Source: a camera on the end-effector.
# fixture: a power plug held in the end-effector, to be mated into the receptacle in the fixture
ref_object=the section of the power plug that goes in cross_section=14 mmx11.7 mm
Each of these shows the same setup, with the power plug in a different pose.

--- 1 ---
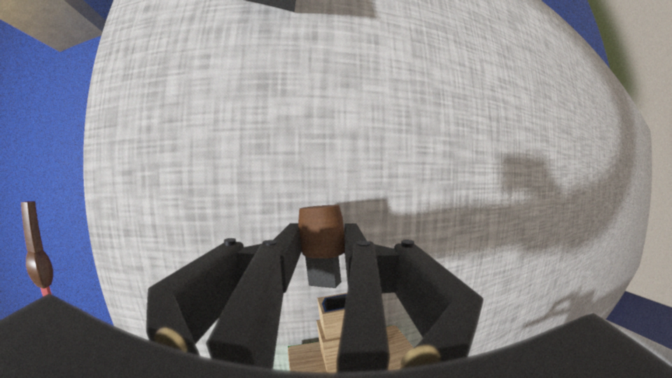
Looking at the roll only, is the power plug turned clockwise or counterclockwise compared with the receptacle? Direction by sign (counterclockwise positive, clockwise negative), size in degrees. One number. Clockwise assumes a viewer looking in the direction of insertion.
-35.2
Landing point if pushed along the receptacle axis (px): (329, 303)
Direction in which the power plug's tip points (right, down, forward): [0.10, 1.00, 0.01]

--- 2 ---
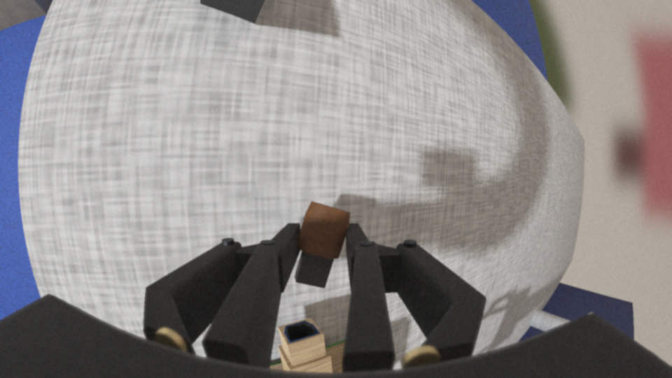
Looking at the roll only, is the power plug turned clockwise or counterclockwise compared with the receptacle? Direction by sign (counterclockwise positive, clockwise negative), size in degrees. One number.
-14.6
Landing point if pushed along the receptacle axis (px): (313, 326)
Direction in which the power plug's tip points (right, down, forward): [-0.29, 0.96, -0.05]

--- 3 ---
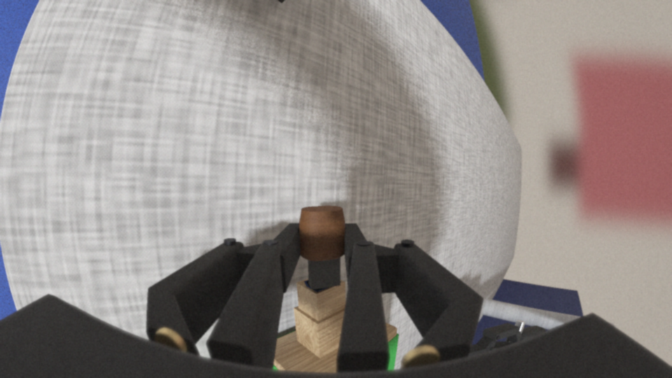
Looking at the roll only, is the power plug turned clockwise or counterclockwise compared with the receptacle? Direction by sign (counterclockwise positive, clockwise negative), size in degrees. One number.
-25.5
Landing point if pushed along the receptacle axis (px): (323, 288)
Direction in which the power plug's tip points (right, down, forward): [0.00, 0.99, 0.11]

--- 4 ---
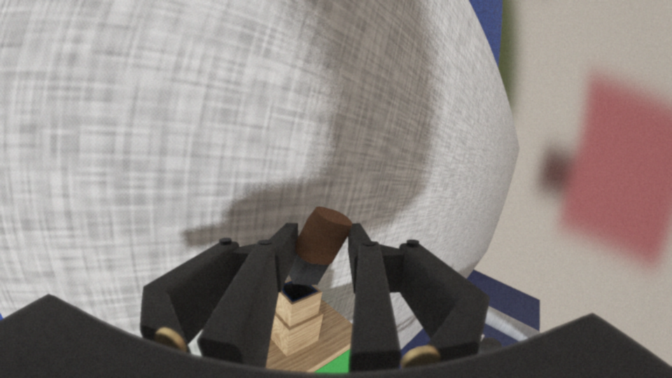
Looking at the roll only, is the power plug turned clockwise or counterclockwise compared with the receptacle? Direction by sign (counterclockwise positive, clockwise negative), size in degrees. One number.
-14.7
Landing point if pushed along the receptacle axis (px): (299, 287)
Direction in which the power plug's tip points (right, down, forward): [-0.45, 0.86, 0.23]

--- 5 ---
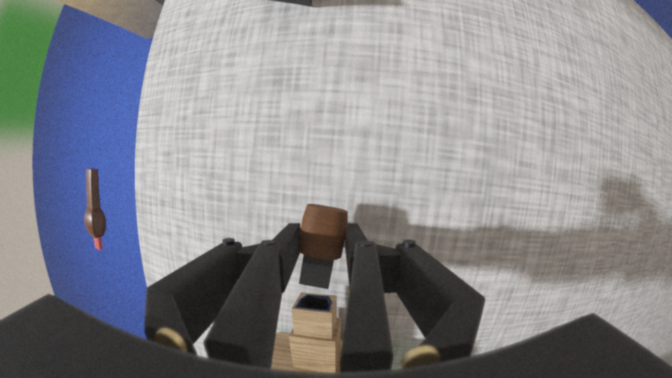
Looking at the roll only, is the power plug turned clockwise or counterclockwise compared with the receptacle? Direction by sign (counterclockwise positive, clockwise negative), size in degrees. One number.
8.2
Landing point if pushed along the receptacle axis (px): (315, 299)
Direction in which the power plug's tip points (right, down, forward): [-0.18, 0.98, 0.05]

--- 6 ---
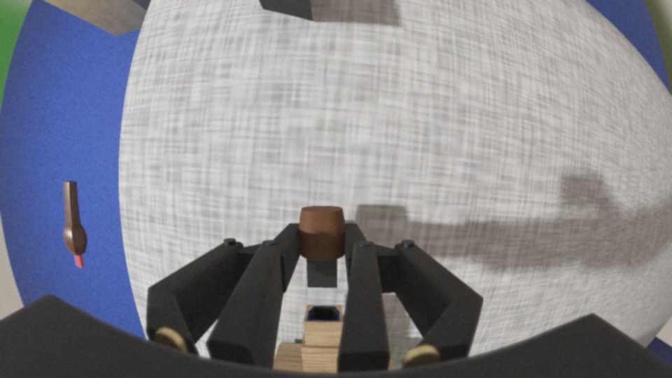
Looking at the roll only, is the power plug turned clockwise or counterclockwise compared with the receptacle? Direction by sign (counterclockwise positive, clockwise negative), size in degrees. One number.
0.0
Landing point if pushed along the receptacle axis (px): (323, 313)
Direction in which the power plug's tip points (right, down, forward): [0.00, 0.99, 0.11]

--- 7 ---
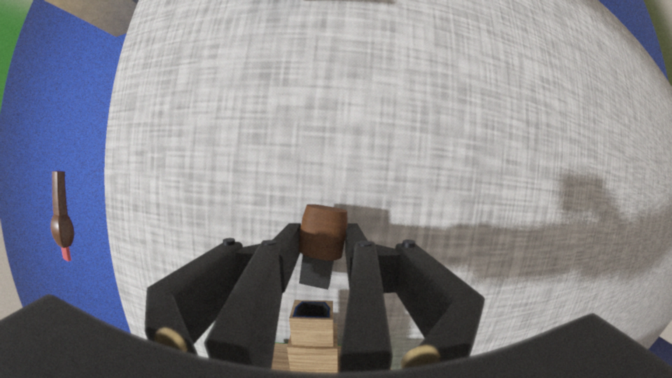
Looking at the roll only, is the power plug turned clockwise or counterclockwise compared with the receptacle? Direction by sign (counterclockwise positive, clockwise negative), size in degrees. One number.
-7.0
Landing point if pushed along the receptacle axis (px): (316, 298)
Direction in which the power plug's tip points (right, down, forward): [-0.15, 0.99, 0.06]

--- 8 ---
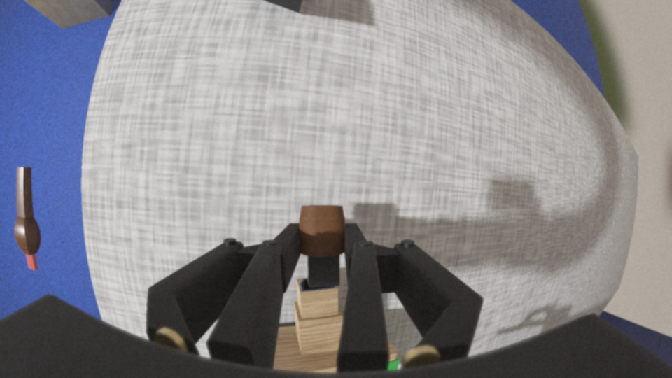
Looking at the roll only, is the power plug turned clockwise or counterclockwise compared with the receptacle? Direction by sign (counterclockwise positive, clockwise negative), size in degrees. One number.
-3.5
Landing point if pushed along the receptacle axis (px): (322, 293)
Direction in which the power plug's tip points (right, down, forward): [0.00, 1.00, -0.04]
